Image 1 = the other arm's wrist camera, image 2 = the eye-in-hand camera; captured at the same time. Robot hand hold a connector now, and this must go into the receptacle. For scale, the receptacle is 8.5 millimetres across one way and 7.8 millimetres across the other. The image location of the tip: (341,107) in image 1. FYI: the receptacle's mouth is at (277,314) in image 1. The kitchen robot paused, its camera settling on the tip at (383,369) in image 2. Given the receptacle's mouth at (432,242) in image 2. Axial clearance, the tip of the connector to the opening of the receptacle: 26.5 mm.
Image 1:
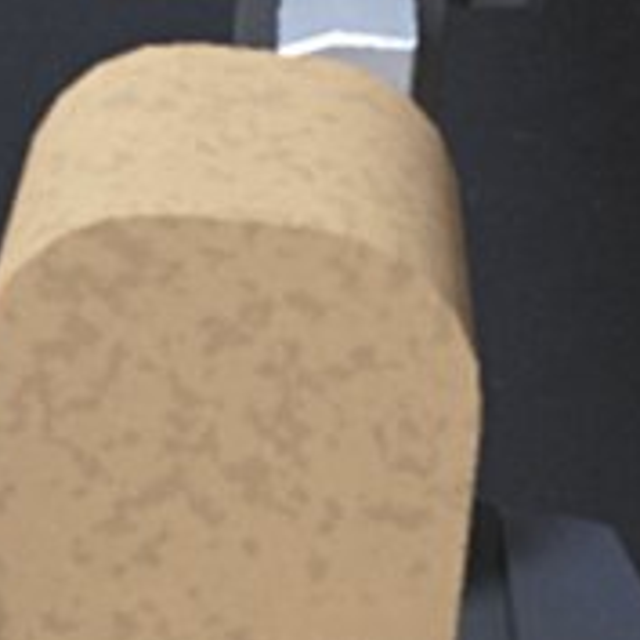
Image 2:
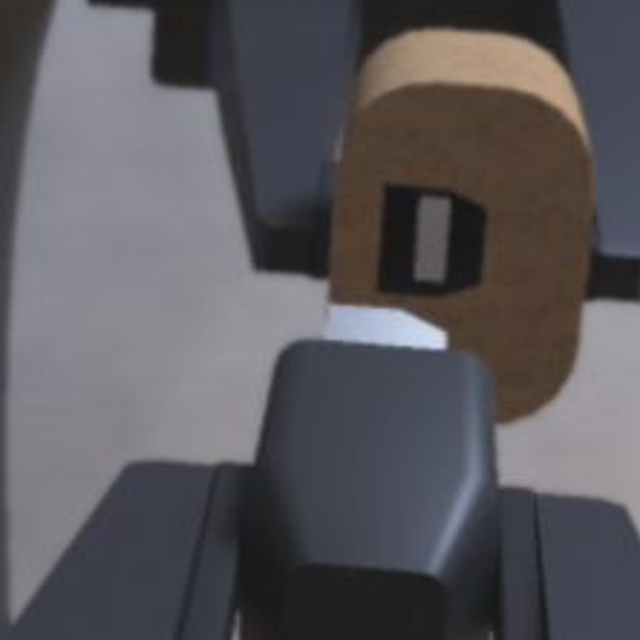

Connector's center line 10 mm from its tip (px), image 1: (341,45)
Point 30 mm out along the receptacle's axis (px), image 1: (289,78)
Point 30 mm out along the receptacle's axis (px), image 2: (430,392)
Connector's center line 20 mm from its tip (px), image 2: (373,505)
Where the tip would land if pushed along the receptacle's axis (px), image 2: (393,240)
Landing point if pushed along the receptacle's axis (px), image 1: (342,322)

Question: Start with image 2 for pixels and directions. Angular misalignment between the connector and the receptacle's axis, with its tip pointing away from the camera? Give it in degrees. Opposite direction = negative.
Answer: 0

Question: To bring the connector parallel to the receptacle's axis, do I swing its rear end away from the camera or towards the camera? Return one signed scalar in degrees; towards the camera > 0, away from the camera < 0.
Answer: 0

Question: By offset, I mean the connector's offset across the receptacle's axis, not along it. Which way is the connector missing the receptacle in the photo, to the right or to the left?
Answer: It's missing it to the left.

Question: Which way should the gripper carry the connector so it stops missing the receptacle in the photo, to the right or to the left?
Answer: It should carry it to the right.
